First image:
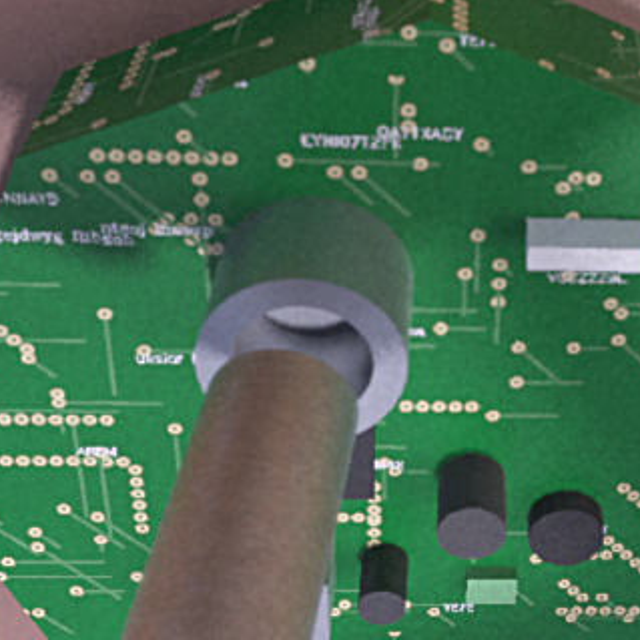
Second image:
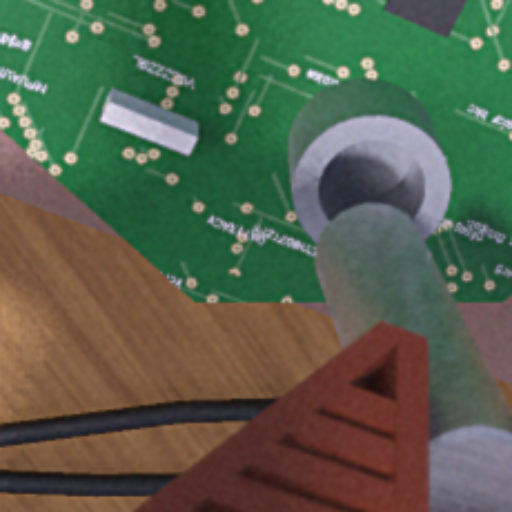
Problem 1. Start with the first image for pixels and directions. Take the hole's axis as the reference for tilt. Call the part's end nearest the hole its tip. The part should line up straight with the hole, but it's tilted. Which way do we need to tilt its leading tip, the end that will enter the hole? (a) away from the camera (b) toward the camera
a
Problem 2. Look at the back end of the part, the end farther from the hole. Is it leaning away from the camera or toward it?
Away
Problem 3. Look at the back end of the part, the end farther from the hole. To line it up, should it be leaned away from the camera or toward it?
Toward it
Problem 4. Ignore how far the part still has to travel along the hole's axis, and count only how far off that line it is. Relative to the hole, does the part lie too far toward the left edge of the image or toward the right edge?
It lies too far toward the left edge.
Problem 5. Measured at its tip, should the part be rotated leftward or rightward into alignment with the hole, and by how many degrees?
Leftward, 3.9°
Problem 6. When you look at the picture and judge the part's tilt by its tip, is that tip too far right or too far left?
The tip is too far right.
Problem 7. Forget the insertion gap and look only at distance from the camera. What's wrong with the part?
Too close to the camera.
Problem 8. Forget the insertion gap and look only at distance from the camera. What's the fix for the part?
Move it away from the camera.
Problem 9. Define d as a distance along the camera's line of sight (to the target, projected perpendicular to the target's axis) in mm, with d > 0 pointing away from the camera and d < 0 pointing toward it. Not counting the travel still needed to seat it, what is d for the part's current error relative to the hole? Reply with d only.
-3
